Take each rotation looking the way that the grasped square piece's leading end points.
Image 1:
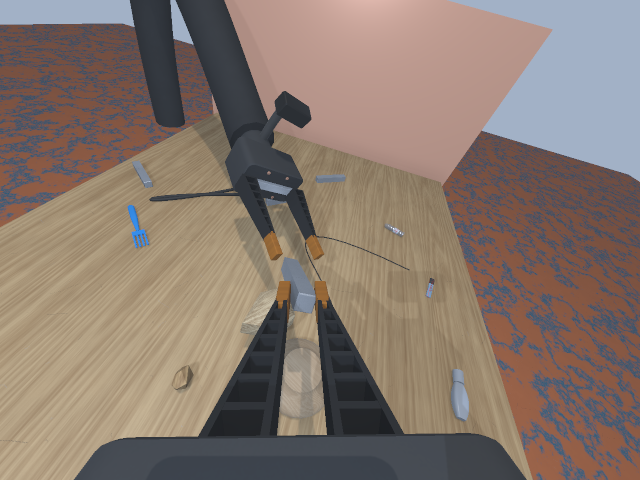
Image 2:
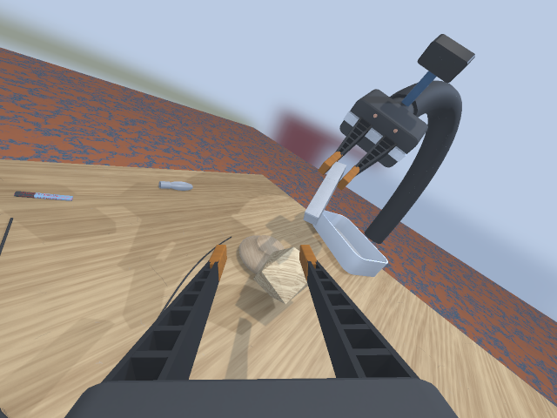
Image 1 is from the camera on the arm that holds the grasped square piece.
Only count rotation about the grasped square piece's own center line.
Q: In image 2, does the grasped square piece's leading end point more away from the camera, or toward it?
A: toward
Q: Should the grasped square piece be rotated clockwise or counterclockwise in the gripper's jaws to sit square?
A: counterclockwise
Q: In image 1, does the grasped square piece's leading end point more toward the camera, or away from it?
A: away
